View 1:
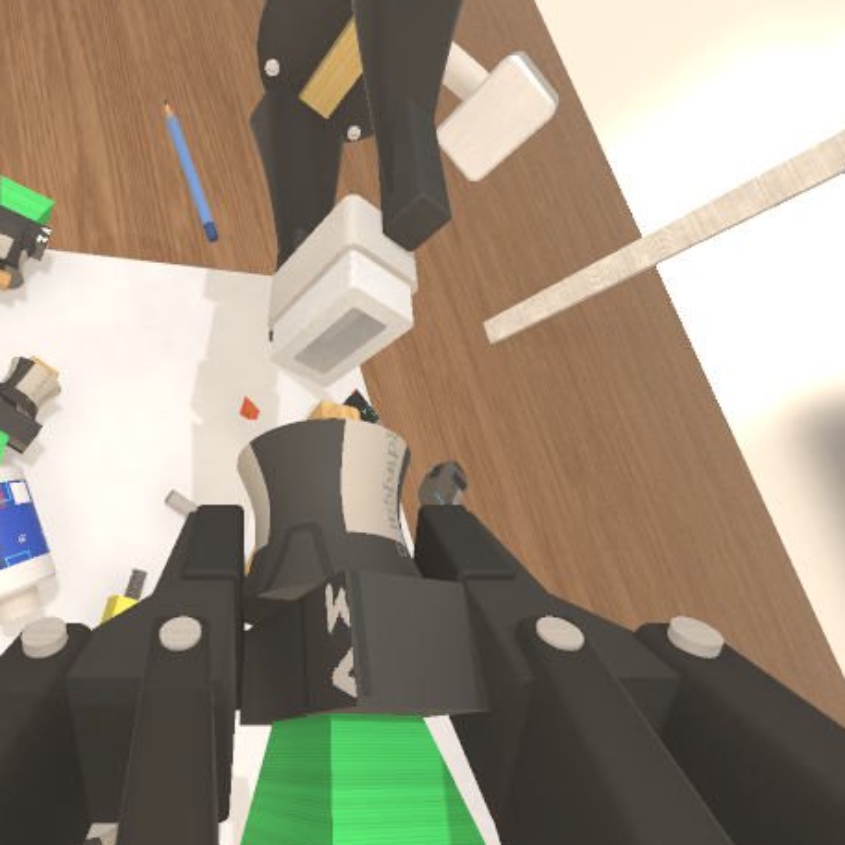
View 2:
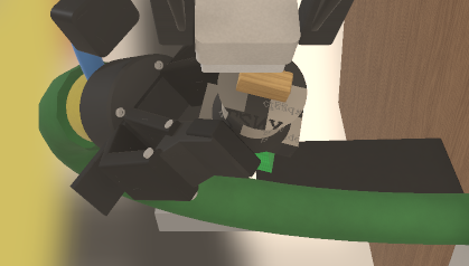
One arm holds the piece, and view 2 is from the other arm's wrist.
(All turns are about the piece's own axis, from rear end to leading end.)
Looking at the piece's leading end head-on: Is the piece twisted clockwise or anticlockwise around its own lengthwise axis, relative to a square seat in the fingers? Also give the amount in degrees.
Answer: anticlockwise, 20°
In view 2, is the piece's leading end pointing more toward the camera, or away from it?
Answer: toward
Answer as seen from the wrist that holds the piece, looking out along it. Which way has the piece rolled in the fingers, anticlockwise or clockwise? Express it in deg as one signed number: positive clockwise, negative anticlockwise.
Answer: +20
